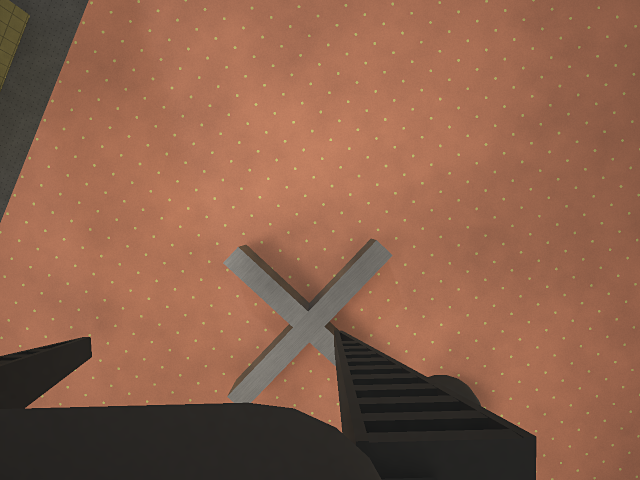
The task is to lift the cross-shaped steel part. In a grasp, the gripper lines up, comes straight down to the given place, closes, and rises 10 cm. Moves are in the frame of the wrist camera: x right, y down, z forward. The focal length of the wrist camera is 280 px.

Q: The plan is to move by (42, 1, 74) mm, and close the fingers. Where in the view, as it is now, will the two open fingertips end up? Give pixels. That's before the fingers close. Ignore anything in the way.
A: (244, 306) and (391, 302)

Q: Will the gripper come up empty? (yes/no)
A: no

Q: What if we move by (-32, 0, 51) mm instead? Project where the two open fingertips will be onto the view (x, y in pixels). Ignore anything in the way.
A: (107, 314) and (276, 309)

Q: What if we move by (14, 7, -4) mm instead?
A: (120, 367) and (371, 361)
